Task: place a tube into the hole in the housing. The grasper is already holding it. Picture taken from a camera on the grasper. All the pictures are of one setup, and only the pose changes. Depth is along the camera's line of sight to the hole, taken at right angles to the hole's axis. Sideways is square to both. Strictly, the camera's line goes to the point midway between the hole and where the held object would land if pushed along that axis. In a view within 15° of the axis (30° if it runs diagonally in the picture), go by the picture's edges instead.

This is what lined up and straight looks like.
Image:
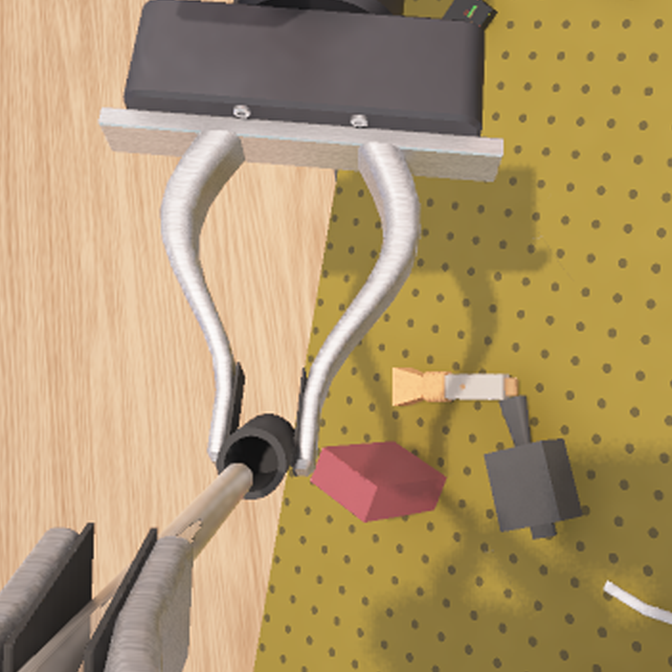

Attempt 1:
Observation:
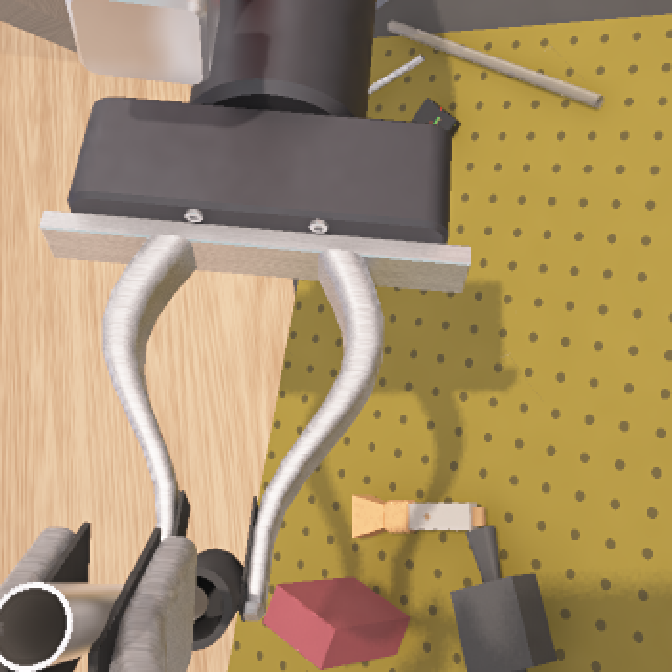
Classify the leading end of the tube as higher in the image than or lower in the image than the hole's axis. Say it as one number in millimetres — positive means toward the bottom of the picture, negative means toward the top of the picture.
-1.6
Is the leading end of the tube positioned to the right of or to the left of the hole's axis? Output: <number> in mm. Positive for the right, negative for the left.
+0.1
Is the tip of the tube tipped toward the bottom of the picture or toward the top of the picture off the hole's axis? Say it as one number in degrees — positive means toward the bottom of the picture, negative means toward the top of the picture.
+7
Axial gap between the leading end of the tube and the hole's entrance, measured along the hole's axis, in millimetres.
Hard to tell from nearly end-on: about 0 to 8 mm. A side view would settle it.

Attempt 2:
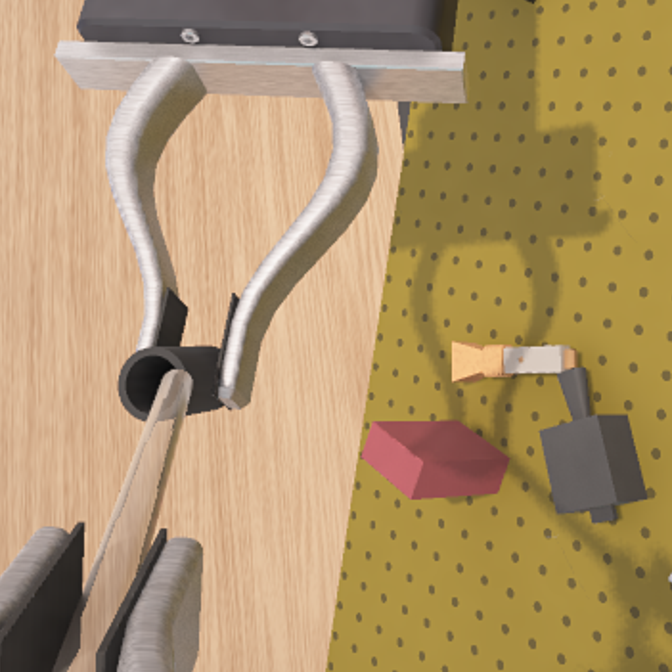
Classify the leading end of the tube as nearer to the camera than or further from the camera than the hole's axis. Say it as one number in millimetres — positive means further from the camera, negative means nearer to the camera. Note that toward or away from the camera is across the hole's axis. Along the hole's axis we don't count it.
-8.4
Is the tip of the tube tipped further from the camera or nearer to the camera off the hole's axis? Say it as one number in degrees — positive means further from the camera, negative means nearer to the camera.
+16
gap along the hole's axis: 6.4 mm

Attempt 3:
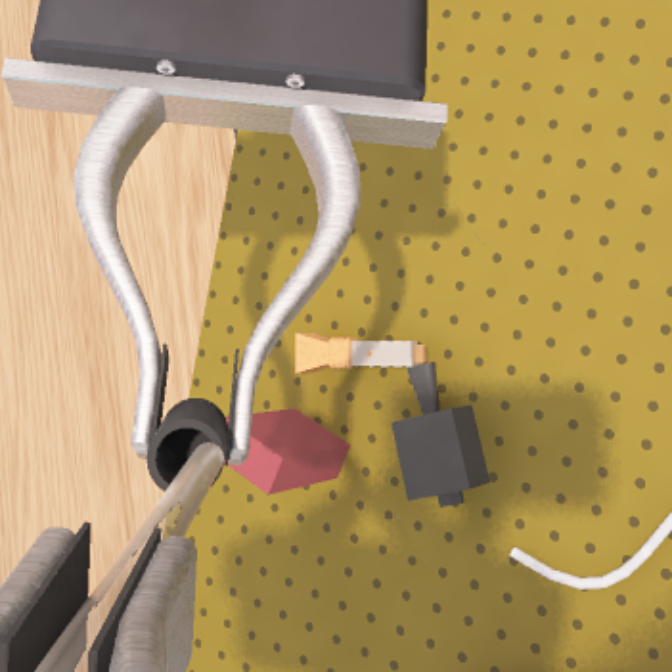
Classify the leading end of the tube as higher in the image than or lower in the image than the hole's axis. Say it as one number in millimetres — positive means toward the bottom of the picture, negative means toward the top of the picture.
0.0
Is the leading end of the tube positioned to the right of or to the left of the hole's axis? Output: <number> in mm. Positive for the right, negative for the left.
+4.8
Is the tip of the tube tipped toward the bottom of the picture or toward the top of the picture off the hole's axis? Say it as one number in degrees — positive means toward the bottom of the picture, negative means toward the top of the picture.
0
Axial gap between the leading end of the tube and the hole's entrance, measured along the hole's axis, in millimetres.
Hard to tell from nearly end-on: about 0 to 5 mm. A side view would settle it.

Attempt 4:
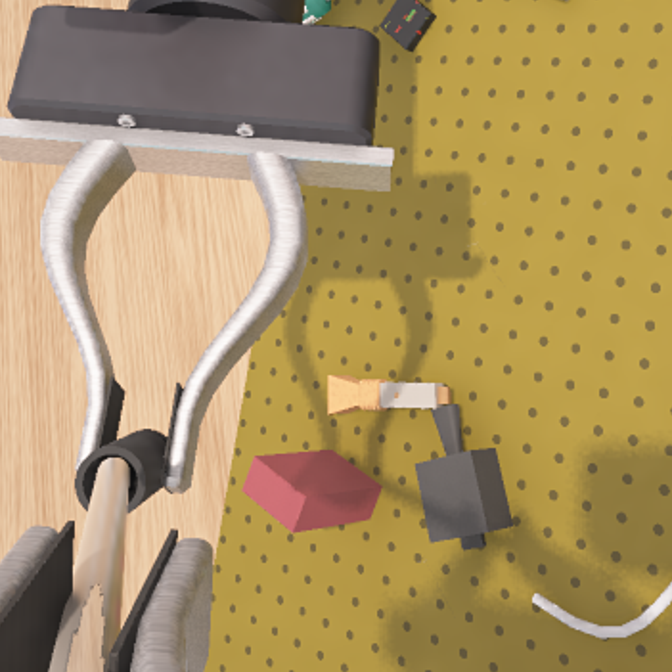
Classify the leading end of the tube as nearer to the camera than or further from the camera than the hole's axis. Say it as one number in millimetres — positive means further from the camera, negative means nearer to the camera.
-7.7
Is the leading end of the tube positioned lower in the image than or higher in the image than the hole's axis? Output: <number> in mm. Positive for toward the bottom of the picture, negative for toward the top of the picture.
-1.4
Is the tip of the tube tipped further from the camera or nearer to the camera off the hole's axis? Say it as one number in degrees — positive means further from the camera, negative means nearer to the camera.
+11
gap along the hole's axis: 20.2 mm

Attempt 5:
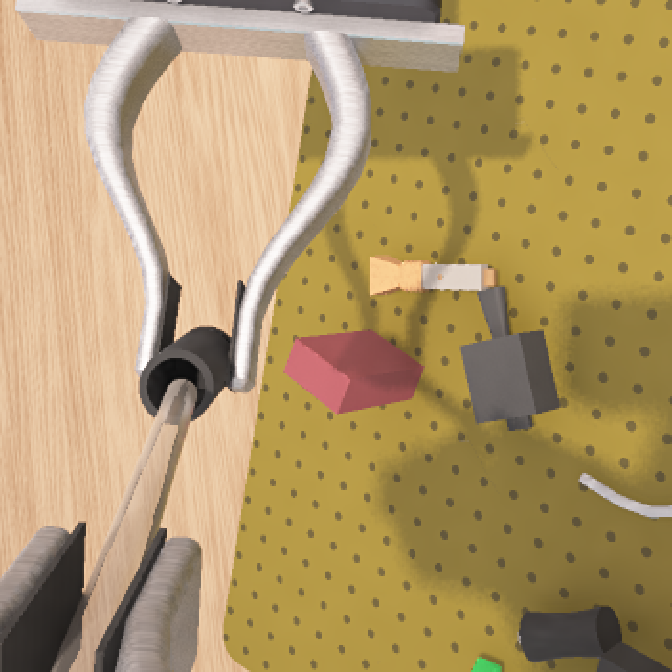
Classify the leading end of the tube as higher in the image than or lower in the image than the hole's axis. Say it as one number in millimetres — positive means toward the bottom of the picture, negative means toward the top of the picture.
+1.0
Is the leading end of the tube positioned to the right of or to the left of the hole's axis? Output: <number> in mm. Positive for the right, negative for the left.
+1.8
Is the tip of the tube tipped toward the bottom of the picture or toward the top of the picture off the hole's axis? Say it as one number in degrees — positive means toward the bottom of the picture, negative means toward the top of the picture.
-3
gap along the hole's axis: 2.7 mm

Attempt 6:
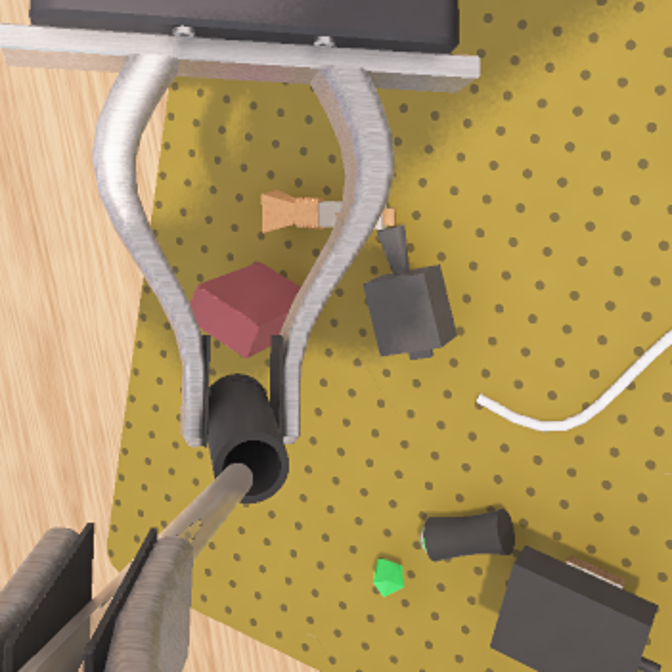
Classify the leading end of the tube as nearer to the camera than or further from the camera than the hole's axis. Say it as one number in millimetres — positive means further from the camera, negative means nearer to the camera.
+0.3
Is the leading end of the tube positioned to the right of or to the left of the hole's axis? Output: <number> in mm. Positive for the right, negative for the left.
-3.5
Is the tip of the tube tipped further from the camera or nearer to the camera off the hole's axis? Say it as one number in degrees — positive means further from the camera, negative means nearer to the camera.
+20
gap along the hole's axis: 2.6 mm

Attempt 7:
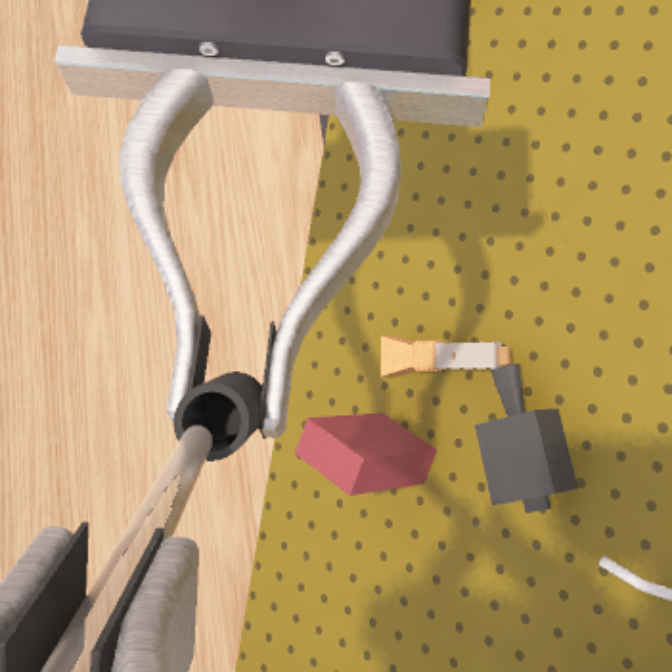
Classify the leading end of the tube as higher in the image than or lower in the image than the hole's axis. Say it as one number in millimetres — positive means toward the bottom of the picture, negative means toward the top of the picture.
+3.9
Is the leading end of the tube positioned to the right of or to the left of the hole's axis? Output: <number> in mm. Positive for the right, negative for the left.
-2.8
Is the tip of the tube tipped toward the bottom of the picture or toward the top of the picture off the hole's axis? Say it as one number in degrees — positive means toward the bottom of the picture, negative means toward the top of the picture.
-4
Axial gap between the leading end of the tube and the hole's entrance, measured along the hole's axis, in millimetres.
Hard to tell from nearly end-on: about 0 to 6 mm. A side view would settle it.
